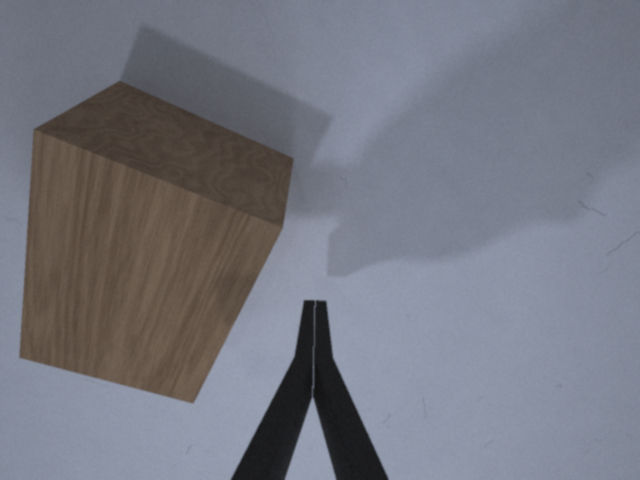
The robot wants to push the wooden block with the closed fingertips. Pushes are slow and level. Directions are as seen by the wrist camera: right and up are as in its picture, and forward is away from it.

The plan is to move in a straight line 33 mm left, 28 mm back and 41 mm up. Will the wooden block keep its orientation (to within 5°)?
No.
